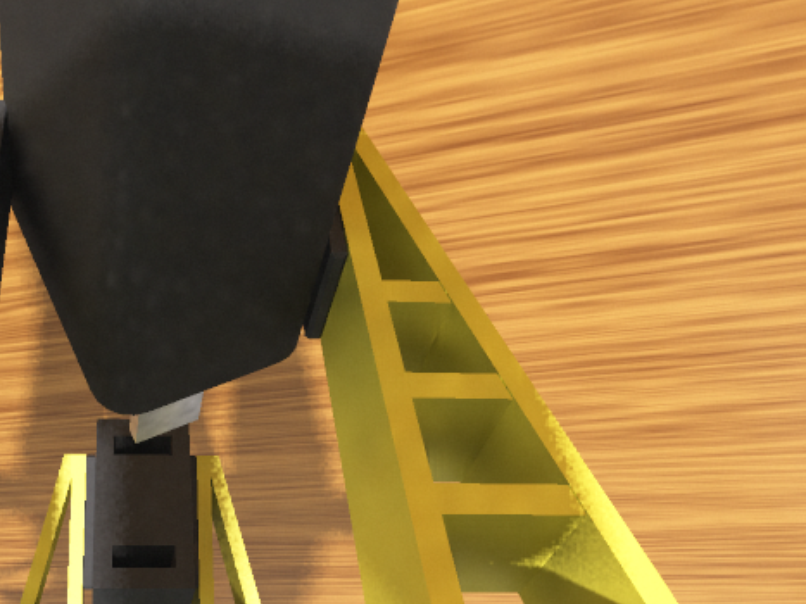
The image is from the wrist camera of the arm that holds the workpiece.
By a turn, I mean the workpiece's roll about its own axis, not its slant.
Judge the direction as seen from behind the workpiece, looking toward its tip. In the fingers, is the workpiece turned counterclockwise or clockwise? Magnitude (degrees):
23 degrees counterclockwise

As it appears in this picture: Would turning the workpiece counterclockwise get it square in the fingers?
no

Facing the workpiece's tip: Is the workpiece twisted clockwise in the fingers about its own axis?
yes
